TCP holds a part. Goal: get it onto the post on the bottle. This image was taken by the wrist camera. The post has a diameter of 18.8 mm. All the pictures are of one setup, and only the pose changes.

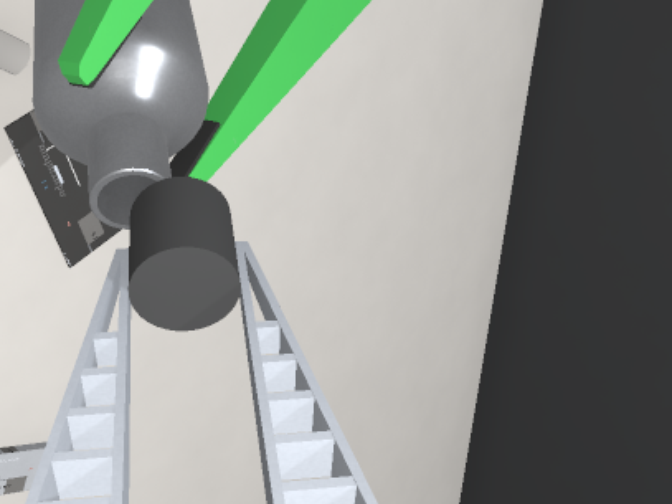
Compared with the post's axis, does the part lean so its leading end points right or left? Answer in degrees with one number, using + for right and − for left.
3

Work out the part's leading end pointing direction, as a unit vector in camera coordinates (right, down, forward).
[-0.09, -0.59, 0.80]

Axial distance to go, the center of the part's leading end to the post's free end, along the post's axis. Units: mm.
3.0 mm

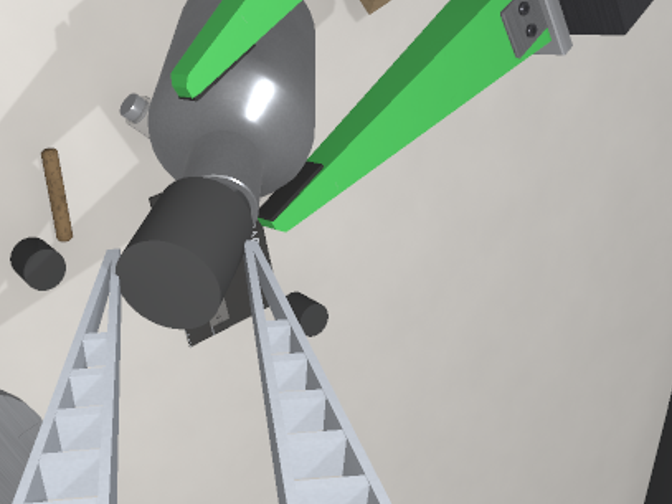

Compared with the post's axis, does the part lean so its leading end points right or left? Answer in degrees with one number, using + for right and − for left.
12

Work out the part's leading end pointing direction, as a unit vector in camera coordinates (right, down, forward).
[0.28, -0.55, 0.79]

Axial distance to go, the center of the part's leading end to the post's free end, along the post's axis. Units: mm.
3.4 mm

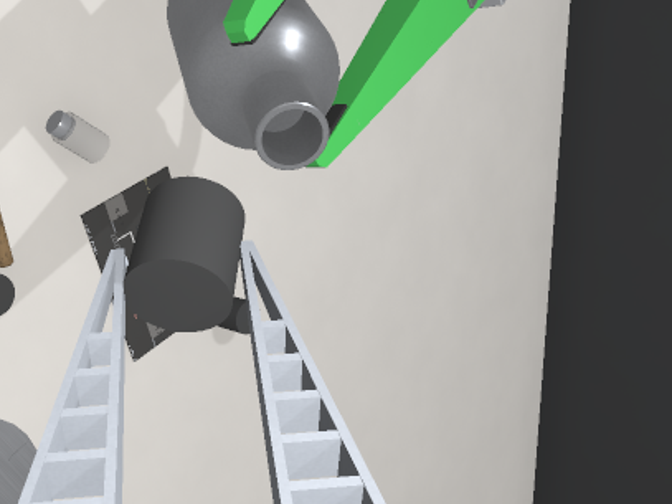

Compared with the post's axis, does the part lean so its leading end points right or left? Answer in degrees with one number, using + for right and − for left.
19

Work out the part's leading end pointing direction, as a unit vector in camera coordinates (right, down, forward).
[0.11, -0.69, 0.71]

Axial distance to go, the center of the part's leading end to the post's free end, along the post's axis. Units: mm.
21.7 mm

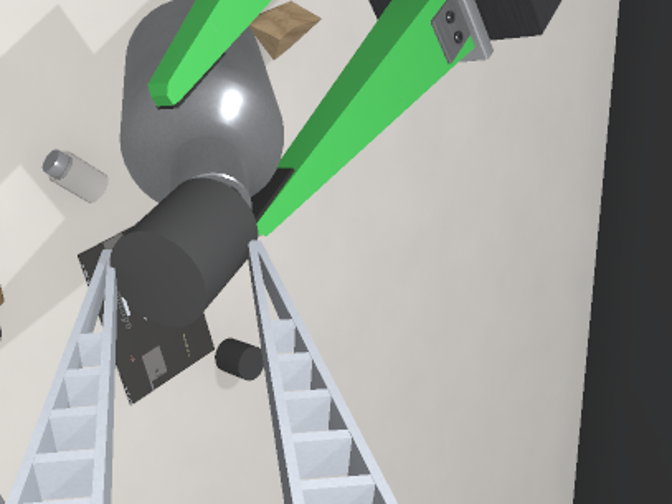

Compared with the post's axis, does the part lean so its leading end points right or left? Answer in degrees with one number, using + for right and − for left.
31

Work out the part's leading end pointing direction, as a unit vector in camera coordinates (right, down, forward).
[0.44, -0.47, 0.77]

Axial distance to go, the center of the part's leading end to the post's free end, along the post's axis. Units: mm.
5.8 mm

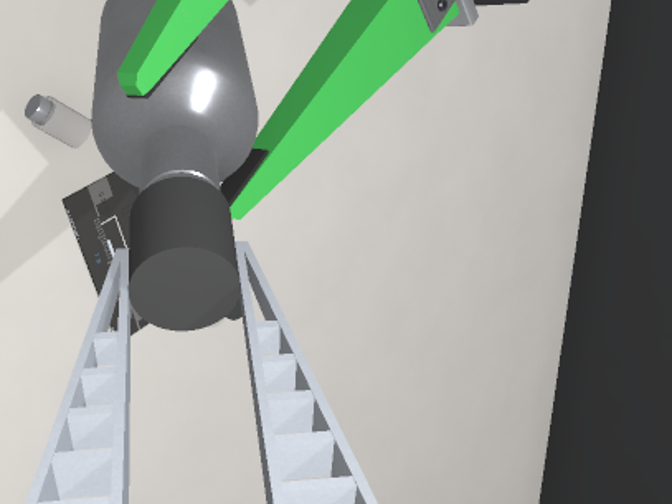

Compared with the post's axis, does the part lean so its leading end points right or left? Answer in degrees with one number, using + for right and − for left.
0

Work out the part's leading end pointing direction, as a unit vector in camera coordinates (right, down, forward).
[-0.09, -0.59, 0.80]

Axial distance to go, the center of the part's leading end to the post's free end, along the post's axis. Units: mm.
5.0 mm

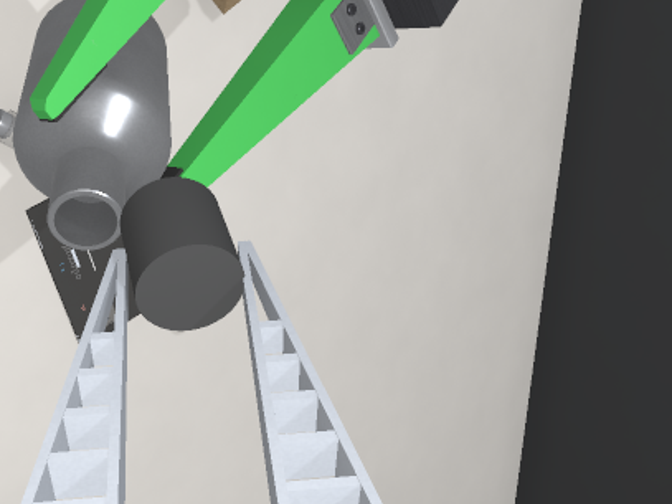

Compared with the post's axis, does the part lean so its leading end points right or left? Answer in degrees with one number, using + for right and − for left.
-8

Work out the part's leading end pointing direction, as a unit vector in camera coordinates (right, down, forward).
[-0.24, -0.57, 0.79]

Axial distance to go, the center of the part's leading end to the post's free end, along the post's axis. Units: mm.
16.4 mm

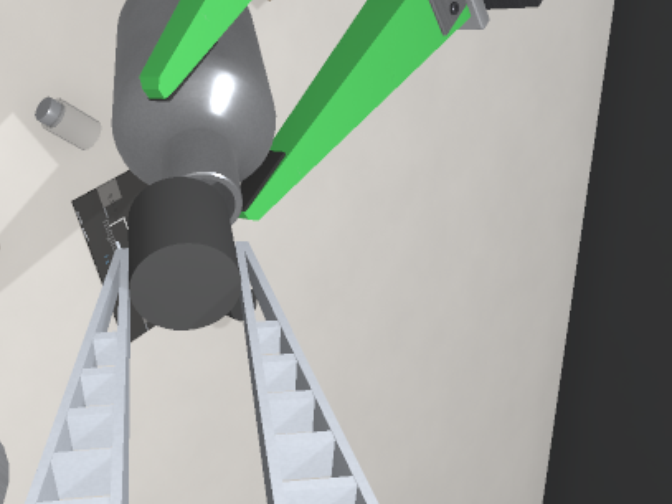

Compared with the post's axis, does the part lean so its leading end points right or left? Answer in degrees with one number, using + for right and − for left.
-2

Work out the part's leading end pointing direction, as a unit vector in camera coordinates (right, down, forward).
[-0.12, -0.56, 0.82]

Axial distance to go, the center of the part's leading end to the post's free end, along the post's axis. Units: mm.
7.0 mm

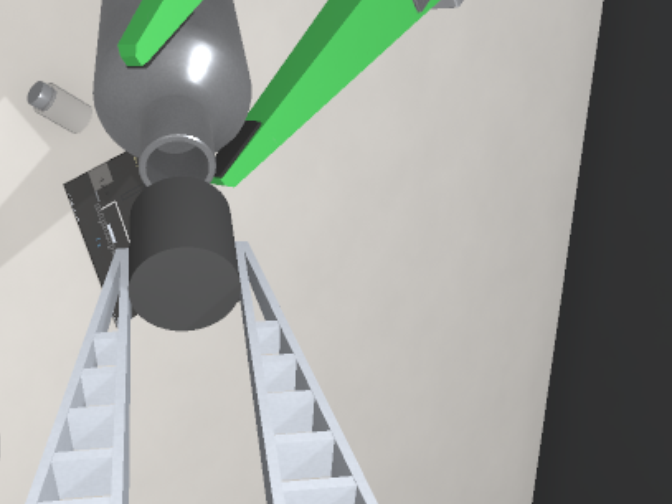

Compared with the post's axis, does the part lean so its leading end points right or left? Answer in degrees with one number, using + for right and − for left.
0

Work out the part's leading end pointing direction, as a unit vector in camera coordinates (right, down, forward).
[-0.09, -0.59, 0.80]

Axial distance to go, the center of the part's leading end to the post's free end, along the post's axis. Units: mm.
19.9 mm
